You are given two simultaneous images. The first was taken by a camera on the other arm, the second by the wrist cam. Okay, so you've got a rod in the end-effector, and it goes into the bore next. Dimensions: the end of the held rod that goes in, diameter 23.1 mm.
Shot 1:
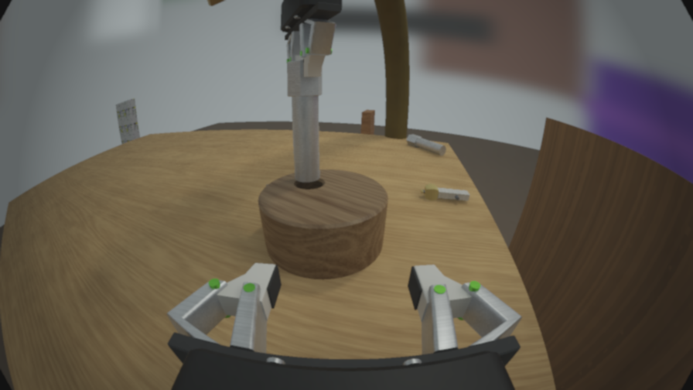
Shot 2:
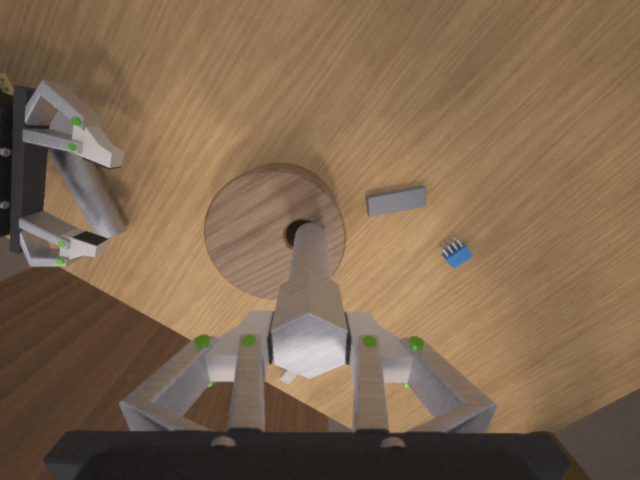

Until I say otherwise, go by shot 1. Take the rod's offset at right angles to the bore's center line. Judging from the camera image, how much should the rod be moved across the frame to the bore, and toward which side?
2 mm toward the right

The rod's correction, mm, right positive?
2 mm

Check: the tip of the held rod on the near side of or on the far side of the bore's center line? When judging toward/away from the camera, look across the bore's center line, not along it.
far side

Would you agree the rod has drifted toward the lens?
No
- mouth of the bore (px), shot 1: x=309, y=182
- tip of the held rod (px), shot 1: x=307, y=177
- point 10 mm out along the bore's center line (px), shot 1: x=309, y=172
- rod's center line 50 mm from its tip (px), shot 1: x=305, y=124
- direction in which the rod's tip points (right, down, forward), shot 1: [-0.02, 0.90, 0.43]
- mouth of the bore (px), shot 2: x=301, y=235
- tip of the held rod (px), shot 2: x=310, y=237
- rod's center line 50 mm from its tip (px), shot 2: x=310, y=270
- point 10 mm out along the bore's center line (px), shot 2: x=300, y=240
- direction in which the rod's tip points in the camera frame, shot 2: [0.00, -0.37, 0.93]
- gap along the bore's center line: 3 mm
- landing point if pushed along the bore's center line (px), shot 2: x=310, y=236
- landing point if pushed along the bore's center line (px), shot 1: x=307, y=180
